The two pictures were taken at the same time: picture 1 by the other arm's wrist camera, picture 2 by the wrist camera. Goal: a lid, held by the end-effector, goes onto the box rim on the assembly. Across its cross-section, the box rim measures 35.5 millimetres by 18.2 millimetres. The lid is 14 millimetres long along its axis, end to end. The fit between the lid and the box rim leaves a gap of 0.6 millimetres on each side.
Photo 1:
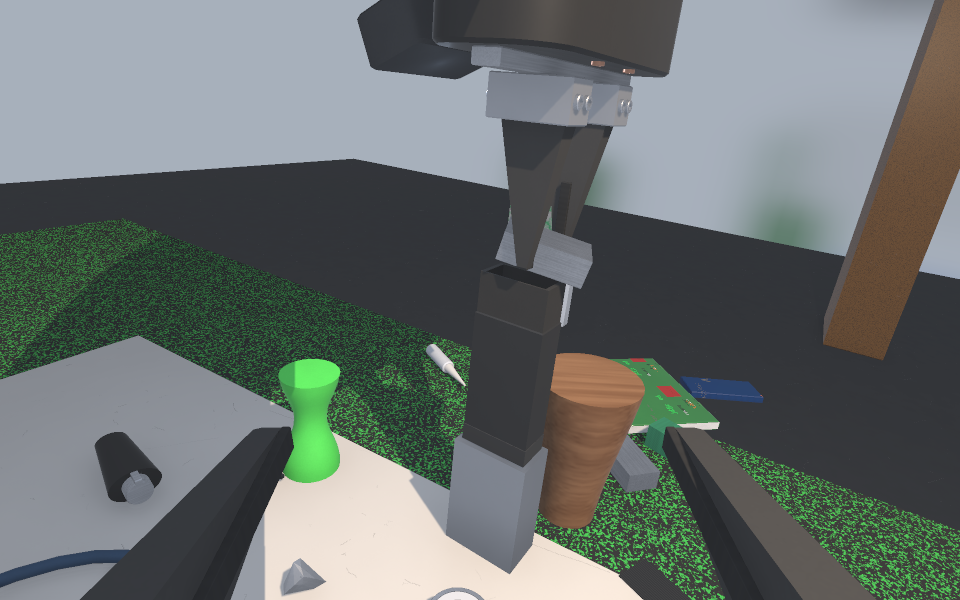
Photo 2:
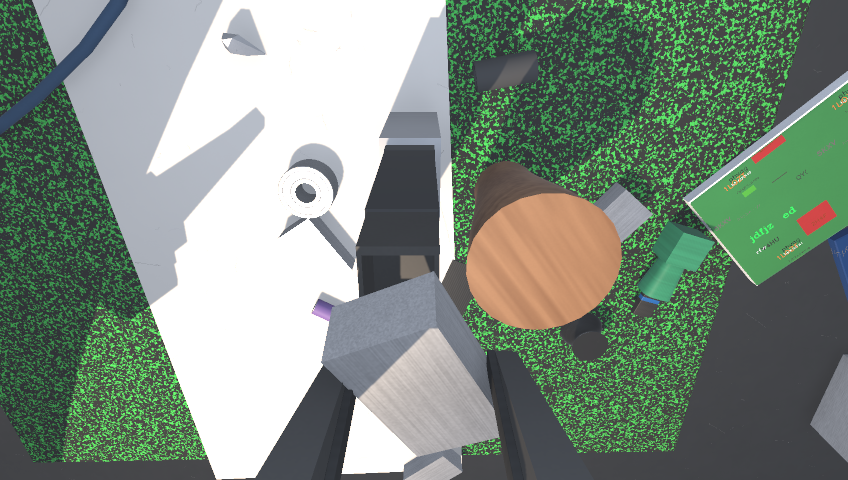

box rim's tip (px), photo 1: (523, 276)
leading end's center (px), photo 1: (539, 264)
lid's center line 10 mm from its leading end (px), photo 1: (546, 245)
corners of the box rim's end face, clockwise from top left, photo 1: (480, 270), (501, 262), (566, 281), (548, 291)
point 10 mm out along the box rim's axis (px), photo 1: (526, 255)
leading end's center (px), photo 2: (424, 346)
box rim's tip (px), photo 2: (399, 315)
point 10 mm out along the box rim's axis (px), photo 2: (397, 342)
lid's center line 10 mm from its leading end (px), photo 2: (425, 385)
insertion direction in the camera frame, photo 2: [0.00, -0.42, 0.91]
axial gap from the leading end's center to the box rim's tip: 5.5 mm
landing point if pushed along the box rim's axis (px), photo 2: (424, 331)
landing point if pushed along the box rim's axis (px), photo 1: (537, 275)
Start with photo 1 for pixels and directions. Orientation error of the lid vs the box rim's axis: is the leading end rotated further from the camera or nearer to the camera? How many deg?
further, 5 degrees
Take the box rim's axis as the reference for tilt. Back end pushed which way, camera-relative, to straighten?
Away from the camera.
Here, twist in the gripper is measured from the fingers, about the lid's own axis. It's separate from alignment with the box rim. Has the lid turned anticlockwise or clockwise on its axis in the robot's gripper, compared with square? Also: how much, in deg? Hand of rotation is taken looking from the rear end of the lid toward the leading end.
anticlockwise, 25 degrees
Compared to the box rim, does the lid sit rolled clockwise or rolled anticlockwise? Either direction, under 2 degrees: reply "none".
anticlockwise
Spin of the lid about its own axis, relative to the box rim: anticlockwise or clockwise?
anticlockwise
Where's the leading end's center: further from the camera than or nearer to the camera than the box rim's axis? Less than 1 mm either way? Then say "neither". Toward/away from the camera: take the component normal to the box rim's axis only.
further
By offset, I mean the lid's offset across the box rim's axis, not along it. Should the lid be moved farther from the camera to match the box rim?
No
